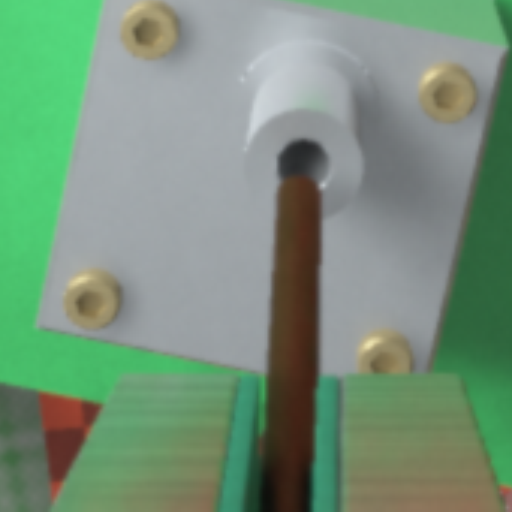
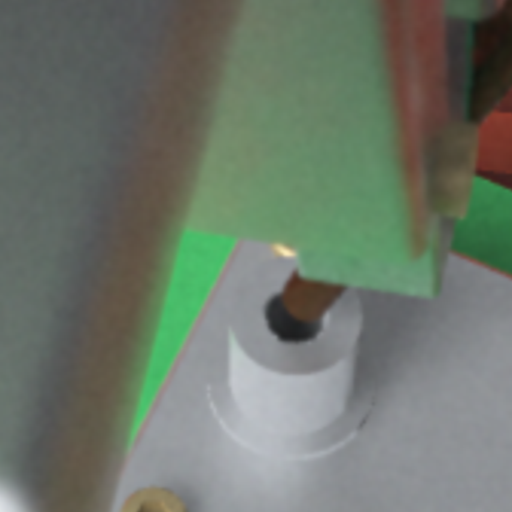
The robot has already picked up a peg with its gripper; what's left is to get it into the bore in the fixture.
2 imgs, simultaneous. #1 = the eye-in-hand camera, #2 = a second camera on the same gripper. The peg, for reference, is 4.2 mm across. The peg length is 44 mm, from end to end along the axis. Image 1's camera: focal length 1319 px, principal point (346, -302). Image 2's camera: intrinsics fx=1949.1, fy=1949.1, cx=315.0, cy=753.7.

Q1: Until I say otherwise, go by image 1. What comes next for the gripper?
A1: Tilt the peg's tail end 17.1° toward the camera, pivoting on its tip. Shift the peg 0.9 mm toward the camera. Then guide it straight in.
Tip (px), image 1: (299, 193)
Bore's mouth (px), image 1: (303, 166)
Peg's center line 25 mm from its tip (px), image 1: (290, 438)
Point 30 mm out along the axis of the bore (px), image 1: (290, 351)
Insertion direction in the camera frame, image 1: [0.00, -0.09, 1.00]
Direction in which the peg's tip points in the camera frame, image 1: [-0.01, -0.38, 0.92]
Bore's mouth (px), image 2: (295, 314)
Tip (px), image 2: (306, 297)
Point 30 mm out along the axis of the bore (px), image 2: (307, 109)
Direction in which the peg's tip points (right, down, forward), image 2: [-0.33, 0.19, 0.93]
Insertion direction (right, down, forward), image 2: [-0.04, 0.26, 0.96]
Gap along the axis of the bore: 3.8 mm
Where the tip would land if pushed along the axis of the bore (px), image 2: (304, 319)
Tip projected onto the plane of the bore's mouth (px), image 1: (300, 174)
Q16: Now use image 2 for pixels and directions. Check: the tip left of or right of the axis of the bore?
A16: Right
